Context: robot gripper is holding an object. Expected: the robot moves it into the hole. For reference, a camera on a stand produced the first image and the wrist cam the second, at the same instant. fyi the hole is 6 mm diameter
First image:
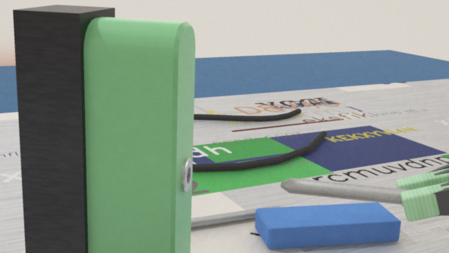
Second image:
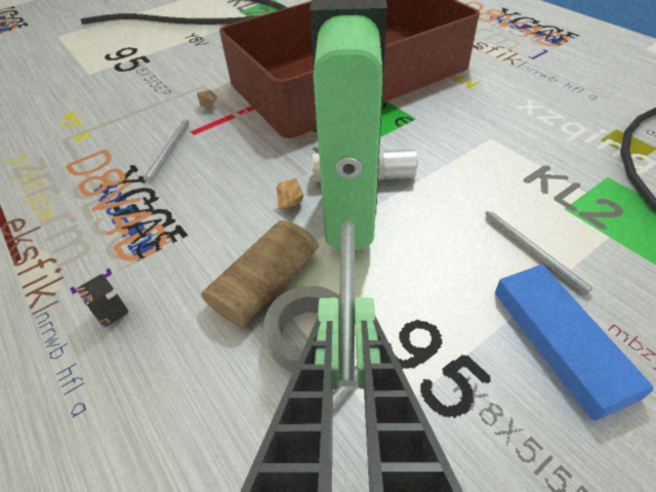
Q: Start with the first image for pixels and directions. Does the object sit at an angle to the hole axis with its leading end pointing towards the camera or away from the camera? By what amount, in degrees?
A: 0°
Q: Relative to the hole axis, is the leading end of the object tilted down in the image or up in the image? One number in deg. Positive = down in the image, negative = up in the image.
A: 0
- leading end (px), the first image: [280, 184]
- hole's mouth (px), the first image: [188, 175]
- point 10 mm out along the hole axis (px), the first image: [216, 177]
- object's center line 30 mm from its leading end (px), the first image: [368, 193]
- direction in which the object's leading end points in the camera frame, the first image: [-0.98, -0.08, 0.17]
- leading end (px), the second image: [348, 221]
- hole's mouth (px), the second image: [348, 168]
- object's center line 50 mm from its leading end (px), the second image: [346, 327]
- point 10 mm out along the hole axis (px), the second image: [348, 183]
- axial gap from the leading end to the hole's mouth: 33 mm
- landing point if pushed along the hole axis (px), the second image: [348, 169]
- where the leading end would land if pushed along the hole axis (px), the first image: [188, 175]
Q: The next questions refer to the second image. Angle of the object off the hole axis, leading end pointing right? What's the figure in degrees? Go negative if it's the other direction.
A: 0
